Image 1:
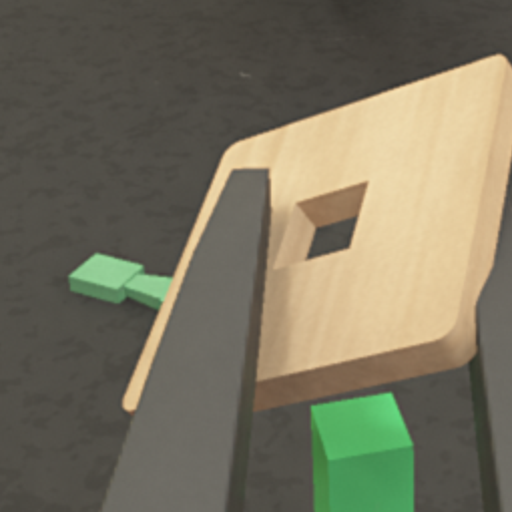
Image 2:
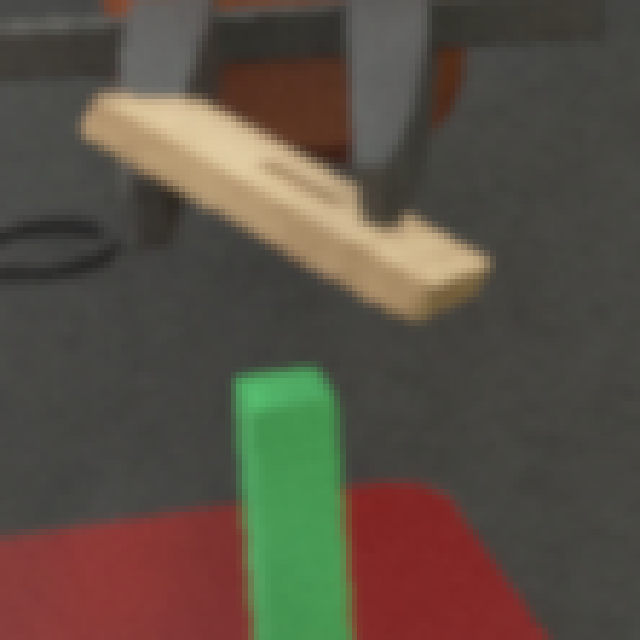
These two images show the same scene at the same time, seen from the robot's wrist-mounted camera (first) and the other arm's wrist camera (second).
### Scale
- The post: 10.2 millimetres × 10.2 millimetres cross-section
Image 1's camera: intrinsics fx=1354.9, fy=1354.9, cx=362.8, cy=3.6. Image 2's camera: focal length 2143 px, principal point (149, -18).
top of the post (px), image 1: (360, 425)
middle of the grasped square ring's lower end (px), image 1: (342, 250)
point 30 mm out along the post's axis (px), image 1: (356, 205)
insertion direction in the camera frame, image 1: [0.02, 0.93, 0.36]
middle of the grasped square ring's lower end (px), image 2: (286, 218)
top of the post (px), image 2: (284, 388)
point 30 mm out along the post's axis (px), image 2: (267, 149)
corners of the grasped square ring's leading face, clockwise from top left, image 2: (74, 131), (184, 132), (476, 295), (412, 324)
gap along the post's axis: 22.3 mm
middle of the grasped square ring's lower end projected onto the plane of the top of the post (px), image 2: (298, 397)
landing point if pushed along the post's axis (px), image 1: (346, 409)

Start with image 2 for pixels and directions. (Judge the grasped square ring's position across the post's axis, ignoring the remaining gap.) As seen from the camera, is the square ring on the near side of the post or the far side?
near

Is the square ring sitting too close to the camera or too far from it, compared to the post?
Too close

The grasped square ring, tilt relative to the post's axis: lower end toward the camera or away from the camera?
toward

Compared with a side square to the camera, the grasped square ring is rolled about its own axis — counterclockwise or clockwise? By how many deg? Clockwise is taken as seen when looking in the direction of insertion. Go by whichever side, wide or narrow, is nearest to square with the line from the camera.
clockwise, 11 degrees

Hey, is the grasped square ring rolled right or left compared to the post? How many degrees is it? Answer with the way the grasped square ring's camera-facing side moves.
left, 30 degrees

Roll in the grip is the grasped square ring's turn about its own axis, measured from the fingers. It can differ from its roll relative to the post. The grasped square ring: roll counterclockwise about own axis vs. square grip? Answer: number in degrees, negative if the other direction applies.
-14

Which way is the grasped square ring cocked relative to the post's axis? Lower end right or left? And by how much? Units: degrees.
left, 31 degrees

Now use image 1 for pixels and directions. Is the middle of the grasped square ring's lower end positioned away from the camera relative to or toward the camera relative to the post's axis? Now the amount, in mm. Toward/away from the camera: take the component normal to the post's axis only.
away, 3.0 mm

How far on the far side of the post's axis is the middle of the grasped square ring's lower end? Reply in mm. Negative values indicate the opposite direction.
+3.0

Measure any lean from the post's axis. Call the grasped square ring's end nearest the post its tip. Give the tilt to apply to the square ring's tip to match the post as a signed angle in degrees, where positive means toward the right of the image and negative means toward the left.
-31°

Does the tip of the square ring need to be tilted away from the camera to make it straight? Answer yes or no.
no

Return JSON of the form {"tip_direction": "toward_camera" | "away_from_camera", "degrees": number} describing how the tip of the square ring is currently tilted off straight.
{"tip_direction": "away_from_camera", "degrees": 9}
